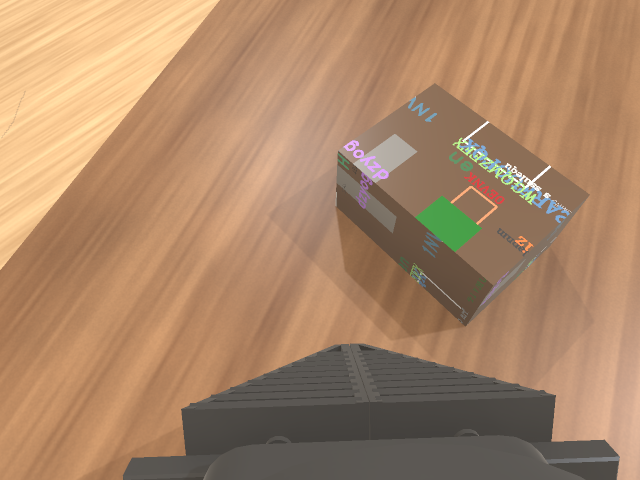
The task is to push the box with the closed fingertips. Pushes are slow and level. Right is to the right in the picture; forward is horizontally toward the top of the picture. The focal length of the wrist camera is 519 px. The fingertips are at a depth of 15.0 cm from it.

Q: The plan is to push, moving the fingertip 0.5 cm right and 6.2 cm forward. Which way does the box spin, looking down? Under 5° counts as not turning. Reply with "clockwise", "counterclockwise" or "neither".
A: clockwise
